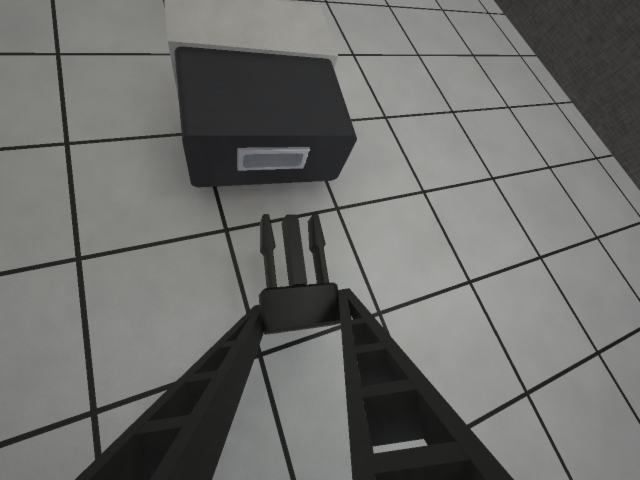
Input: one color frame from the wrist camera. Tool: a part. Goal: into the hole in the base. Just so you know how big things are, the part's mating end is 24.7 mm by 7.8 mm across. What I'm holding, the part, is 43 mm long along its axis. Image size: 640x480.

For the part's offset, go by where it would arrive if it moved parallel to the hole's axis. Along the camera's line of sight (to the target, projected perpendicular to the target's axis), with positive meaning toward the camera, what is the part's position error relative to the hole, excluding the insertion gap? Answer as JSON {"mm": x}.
{"mm": 2}
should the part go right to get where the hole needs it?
no
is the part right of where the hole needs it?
yes
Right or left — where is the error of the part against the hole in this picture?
Right
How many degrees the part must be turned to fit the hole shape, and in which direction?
3° counterclockwise
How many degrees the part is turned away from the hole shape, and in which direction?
3° clockwise
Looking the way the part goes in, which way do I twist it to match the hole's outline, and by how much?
Counterclockwise, 3°
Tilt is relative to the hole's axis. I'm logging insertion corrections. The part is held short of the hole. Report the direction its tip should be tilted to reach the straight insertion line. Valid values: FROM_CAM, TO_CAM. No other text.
FROM_CAM
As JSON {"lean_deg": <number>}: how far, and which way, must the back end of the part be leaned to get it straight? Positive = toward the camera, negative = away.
{"lean_deg": 3}
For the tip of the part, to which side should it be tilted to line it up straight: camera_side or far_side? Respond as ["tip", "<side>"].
["tip", "far_side"]
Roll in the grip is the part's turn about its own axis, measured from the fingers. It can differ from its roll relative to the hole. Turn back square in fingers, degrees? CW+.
-26°
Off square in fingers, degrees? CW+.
+26°
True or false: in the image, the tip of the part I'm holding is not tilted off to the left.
True
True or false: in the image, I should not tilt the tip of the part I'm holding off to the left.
False
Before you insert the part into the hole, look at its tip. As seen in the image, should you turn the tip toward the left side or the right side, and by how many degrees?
The left side, 4 degrees
